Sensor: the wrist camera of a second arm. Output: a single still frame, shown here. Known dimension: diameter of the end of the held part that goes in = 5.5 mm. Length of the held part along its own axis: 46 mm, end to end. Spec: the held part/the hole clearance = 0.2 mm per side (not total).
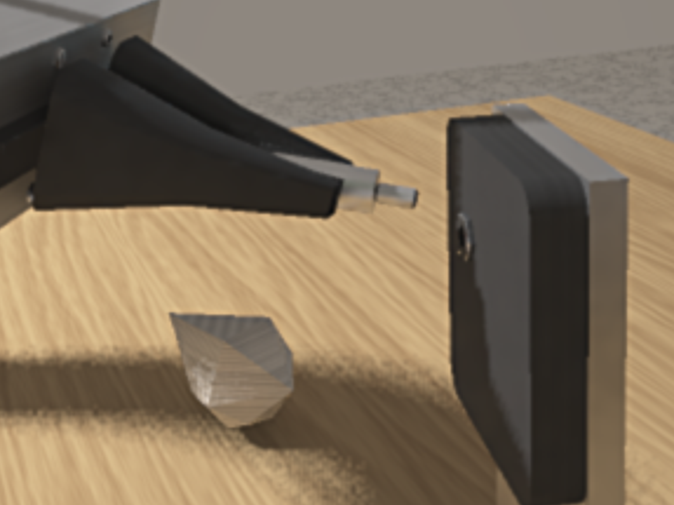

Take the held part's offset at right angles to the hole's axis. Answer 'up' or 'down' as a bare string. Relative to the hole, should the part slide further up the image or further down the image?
down
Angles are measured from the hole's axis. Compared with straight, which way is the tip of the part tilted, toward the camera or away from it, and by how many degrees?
Toward the camera, 16°
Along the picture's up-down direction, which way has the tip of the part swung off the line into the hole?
Downward
